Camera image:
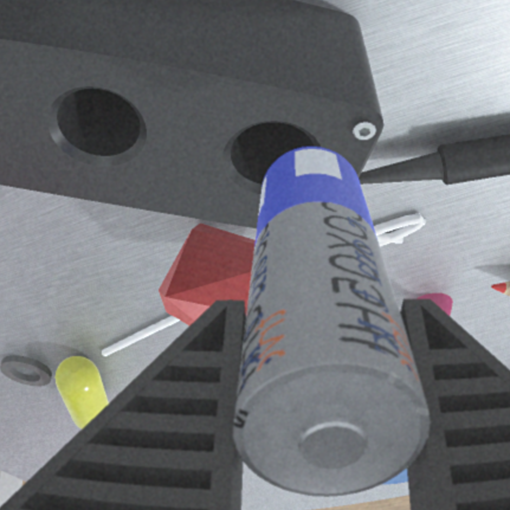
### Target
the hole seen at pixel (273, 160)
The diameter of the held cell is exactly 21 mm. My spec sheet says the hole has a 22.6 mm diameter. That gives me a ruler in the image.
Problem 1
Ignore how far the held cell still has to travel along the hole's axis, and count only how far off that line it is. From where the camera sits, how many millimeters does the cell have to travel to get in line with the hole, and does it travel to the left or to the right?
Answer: 9 mm, to the left
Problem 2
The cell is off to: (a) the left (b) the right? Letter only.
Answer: b
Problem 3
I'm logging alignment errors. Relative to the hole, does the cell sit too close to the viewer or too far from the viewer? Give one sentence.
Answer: It sits too close to the viewer.
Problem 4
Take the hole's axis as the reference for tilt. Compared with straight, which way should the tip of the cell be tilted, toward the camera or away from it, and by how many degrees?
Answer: Toward the camera, 24.1°
